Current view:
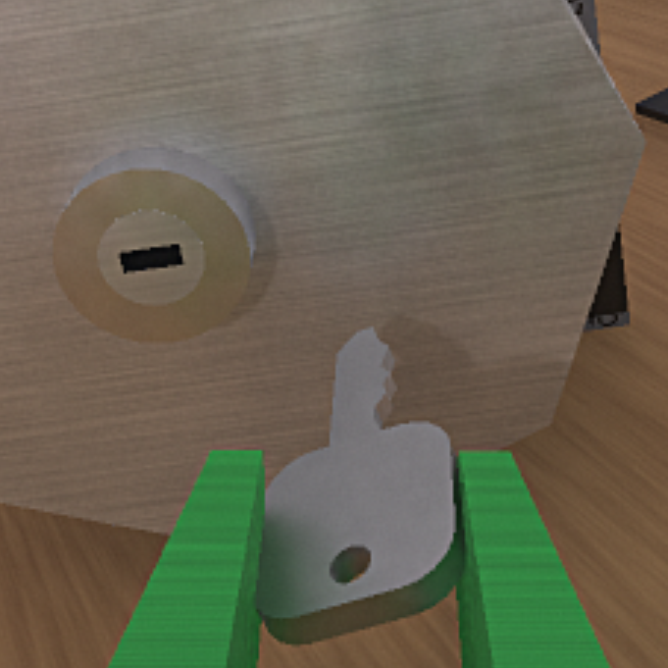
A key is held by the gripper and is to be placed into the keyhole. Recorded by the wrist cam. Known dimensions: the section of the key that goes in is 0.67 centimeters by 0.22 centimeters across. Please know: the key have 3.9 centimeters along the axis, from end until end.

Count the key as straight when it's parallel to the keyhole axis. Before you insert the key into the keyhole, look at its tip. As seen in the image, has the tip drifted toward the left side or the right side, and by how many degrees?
The right side, 2 degrees
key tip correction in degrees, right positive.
-2
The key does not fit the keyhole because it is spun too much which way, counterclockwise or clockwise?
counterclockwise
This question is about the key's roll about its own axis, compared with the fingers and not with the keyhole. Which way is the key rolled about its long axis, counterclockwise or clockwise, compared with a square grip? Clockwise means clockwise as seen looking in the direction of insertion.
Counterclockwise
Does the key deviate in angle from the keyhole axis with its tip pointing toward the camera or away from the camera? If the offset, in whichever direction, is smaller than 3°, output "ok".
ok
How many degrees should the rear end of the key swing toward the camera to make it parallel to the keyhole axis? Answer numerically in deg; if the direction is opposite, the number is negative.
1
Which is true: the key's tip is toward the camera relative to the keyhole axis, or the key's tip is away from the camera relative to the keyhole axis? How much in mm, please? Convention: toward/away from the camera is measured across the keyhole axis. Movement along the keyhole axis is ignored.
5 mm away
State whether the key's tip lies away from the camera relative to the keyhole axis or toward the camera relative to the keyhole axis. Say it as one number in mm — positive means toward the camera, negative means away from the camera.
-5
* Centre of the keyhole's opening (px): (151, 258)
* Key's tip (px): (368, 336)
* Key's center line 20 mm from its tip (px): (362, 458)
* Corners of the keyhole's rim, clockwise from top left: (118, 252), (179, 243), (184, 264), (123, 273)
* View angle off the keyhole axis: 33°
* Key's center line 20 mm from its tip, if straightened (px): (368, 456)
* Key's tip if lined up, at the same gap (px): (148, 265)
